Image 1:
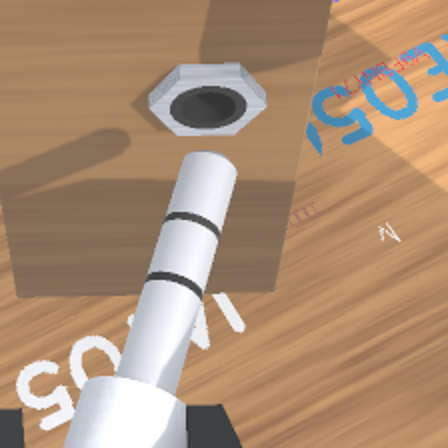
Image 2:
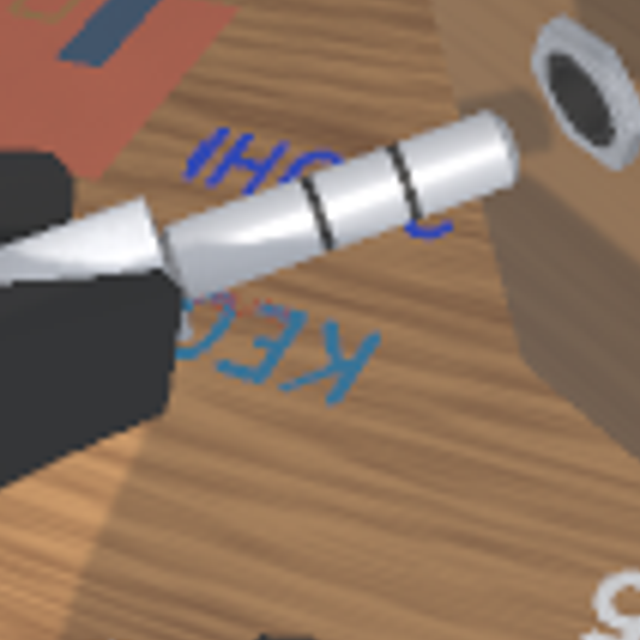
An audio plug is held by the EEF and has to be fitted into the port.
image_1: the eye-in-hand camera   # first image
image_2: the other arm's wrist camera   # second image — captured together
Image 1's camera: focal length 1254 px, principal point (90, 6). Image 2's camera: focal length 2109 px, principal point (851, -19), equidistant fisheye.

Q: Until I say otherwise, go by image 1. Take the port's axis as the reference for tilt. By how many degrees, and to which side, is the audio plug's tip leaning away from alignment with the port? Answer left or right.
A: 18 degrees, right

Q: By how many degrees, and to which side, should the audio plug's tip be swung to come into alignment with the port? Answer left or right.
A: 18 degrees, left
